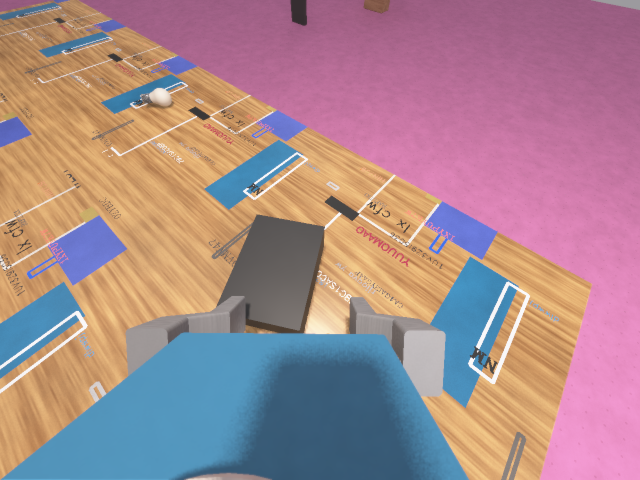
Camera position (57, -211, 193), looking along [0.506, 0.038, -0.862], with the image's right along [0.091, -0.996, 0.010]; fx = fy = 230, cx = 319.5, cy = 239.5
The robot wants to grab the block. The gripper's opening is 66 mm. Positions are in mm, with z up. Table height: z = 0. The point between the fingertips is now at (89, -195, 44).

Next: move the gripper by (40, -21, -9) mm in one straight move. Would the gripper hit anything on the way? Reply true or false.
true
